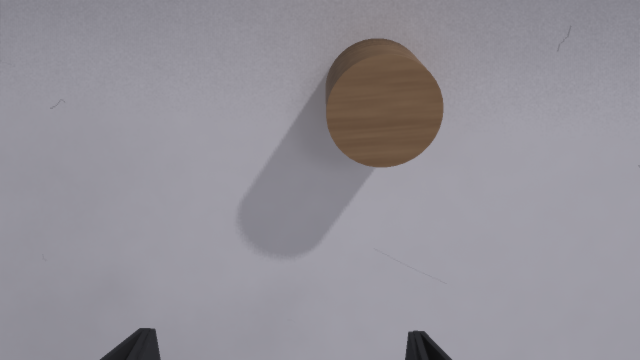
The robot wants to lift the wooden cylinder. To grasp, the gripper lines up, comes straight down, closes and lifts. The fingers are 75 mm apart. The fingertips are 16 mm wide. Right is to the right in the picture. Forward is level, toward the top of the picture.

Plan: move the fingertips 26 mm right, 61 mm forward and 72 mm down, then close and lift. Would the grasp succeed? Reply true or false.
true

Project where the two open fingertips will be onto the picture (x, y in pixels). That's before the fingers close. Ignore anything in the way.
(259, 88) and (453, 91)

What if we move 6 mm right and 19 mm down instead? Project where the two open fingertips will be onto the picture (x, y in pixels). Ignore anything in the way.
(193, 306) and (413, 308)
